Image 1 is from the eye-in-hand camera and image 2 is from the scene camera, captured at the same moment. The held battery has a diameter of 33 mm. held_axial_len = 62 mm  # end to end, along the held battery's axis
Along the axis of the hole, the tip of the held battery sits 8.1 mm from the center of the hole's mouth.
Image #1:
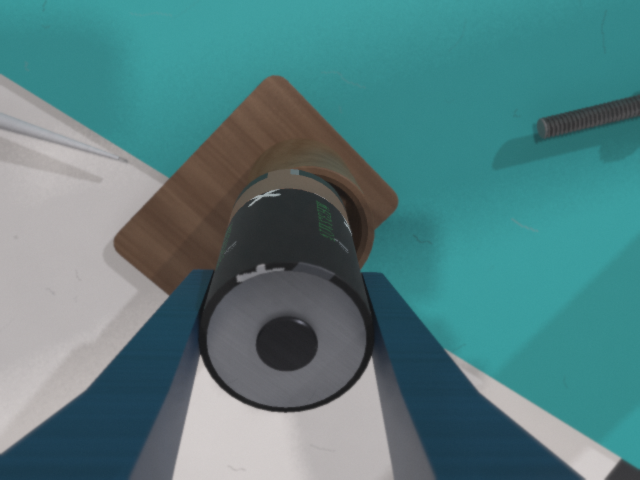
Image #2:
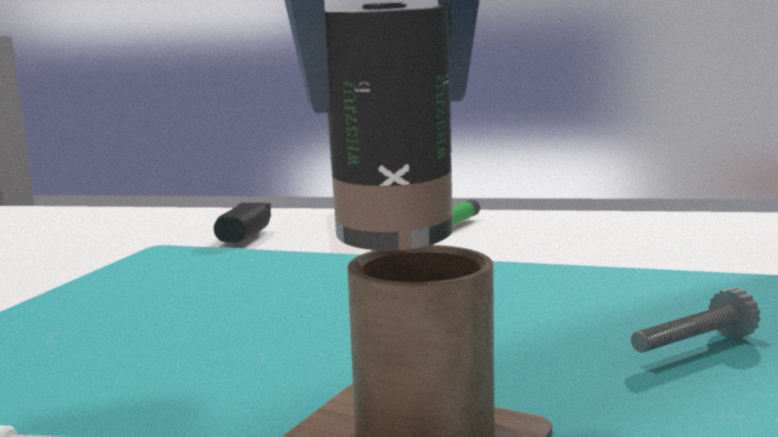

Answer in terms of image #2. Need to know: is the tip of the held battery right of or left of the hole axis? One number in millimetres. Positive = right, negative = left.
-7

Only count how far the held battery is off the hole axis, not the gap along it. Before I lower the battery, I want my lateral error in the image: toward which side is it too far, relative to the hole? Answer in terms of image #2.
The left.
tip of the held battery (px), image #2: (394, 232)
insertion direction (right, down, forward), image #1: [-0.07, -0.32, 0.95]

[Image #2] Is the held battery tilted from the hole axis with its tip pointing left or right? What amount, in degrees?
right, 1 degree

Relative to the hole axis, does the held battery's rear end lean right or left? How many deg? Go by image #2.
left, 1 degree
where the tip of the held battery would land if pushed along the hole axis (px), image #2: (395, 260)
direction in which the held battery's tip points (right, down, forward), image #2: [0.05, 0.95, 0.29]
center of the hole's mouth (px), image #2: (420, 262)
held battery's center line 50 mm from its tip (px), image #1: (287, 313)
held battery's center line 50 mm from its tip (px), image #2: (386, 51)
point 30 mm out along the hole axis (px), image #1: (313, 270)
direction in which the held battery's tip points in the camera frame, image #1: [-0.04, -0.38, 0.92]
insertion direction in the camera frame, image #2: [0.04, 0.97, 0.22]

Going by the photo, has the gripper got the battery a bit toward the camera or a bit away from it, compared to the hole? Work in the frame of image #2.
A bit away from the camera, 3 mm.
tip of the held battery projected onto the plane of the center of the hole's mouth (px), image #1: (288, 217)
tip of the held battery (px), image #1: (289, 225)
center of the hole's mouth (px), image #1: (307, 233)

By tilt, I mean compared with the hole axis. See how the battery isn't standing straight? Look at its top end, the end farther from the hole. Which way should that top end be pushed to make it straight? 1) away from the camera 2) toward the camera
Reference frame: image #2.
1

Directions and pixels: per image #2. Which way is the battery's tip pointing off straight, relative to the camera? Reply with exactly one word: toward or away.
away
